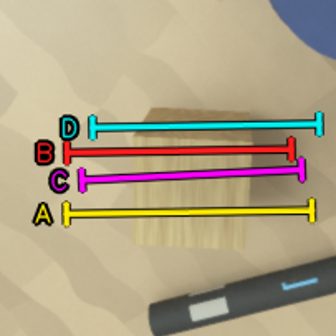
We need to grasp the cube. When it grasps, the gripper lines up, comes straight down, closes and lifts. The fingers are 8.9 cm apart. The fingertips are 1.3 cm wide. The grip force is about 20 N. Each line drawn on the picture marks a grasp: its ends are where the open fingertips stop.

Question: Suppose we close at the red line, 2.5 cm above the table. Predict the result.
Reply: It's held firmly, and lifts cleanly.
